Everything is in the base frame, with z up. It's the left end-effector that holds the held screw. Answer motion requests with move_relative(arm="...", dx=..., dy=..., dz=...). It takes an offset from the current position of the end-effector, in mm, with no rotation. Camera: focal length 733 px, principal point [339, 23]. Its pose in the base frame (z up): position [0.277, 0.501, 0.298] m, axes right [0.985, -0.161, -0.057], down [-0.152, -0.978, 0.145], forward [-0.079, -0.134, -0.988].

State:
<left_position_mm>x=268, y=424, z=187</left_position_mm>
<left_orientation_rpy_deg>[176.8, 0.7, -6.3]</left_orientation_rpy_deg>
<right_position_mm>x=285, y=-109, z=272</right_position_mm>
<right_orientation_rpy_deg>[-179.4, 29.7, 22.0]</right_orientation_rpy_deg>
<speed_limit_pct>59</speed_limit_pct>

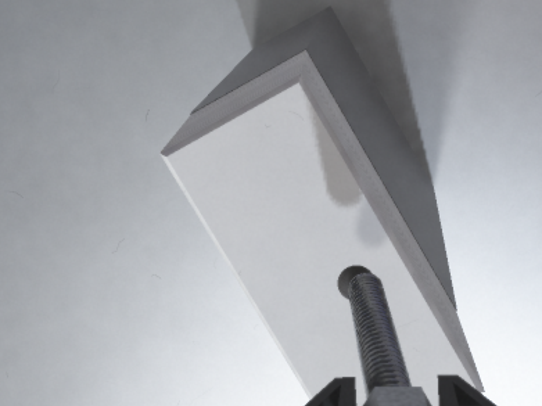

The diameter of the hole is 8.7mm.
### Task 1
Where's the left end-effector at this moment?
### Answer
x=268, y=424, z=187
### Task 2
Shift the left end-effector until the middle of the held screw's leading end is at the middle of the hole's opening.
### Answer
move_relative(arm="left", dx=-3, dy=-2, dz=-8)
